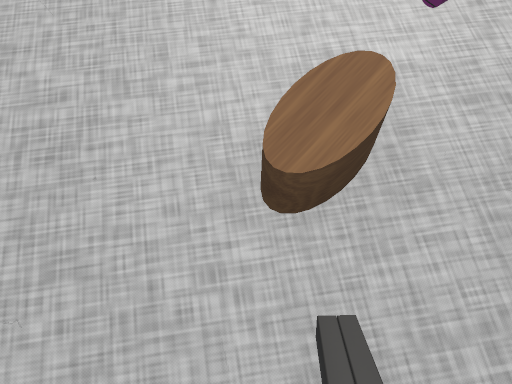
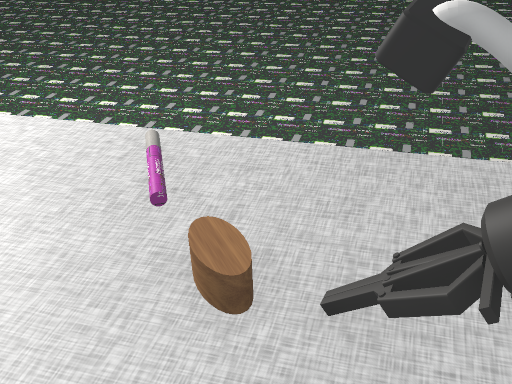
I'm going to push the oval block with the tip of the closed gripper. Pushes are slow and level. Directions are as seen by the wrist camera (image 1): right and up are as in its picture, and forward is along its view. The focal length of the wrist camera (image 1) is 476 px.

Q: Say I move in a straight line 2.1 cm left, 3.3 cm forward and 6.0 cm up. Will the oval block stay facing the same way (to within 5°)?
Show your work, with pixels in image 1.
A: The push goes from [335, 326] to [276, 171].
In image 1, it goes mostly up.
The center of mass is at [326, 132]. Projected to the push's height, it's at [323, 142].
The push's line passes left of the center of mass.
Pushing up, left of the center of mass, turns it clockwise.
Answer: No
